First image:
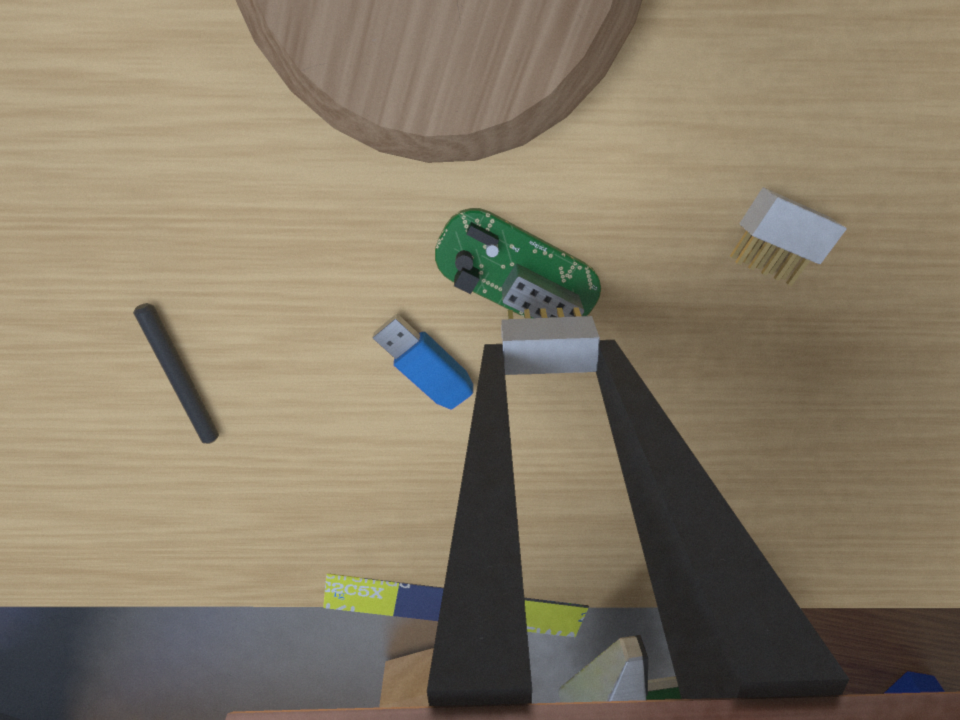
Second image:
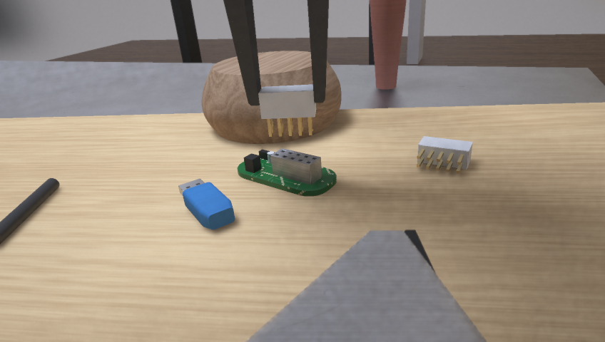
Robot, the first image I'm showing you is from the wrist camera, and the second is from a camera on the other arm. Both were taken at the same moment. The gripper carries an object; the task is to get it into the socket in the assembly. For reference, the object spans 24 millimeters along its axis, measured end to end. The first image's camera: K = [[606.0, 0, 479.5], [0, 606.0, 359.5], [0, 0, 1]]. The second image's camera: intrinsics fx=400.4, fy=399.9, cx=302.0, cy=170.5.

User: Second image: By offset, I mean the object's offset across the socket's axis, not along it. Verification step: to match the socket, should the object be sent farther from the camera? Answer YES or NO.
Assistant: NO
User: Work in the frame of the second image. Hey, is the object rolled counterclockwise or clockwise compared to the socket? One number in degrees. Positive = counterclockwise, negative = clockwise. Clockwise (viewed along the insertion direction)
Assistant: +30.8
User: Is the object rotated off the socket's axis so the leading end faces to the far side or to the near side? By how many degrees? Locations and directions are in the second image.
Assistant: 0.0°
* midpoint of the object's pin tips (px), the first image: x=542, y=318
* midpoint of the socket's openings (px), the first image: x=543, y=306
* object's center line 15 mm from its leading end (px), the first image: x=547, y=342
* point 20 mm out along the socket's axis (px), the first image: x=550, y=335
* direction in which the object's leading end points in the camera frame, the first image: [-0.01, -0.52, 0.85]
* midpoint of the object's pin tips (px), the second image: x=291, y=133
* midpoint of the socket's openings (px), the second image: x=295, y=156
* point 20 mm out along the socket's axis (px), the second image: x=292, y=119
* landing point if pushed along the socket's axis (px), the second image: x=292, y=154
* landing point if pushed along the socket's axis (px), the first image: x=539, y=301
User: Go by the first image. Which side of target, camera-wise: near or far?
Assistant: Near.
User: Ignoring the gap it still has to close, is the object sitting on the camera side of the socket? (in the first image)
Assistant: Yes
